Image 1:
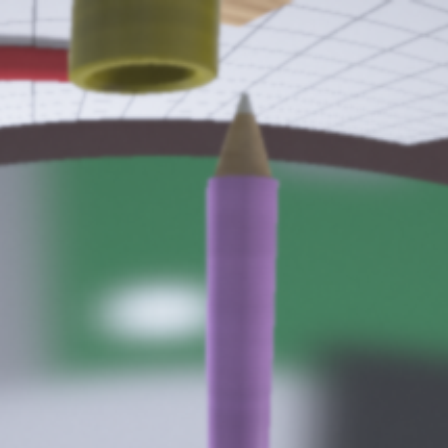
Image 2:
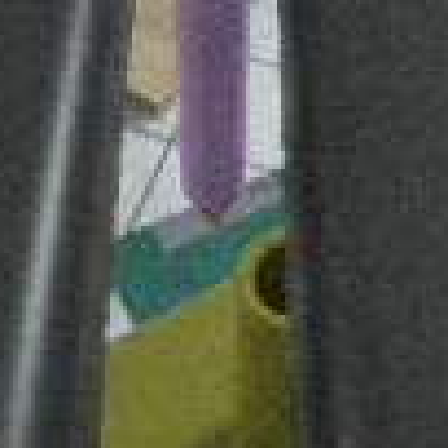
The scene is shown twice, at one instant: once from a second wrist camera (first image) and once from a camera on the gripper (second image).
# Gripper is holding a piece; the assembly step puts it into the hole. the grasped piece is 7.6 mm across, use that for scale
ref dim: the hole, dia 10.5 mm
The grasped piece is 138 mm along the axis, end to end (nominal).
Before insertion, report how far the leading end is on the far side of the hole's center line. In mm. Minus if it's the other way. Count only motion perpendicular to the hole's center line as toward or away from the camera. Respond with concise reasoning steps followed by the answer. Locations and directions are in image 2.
Image 2: leading end at (213, 229), hole at (295, 277)
Image 1: leading end at (245, 93), hole at (143, 79)
Let g be the gap along the axis, d the offset away from image 2's camera, and s the offset to the right in image 2
s ≈ -10.3 mm
In image 2 it looks 4.9 mm out along the axis: 0.48 g + 0.87 d + 0.07 s = 4.9
In image 1 it looks 1.6 mm out along the axis: 0.96 g + 0.28 d + 0.03 s = 1.6
Solving: g = 0.1 mm, d = 6.4 mm
=> 6.4
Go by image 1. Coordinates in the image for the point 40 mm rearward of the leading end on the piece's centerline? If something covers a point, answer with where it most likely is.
(238, 424)
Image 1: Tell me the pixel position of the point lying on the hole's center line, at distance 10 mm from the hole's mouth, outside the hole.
(142, 167)
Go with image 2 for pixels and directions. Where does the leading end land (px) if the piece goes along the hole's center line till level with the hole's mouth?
(213, 229)
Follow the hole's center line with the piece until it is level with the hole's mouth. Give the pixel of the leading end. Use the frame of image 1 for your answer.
(245, 92)
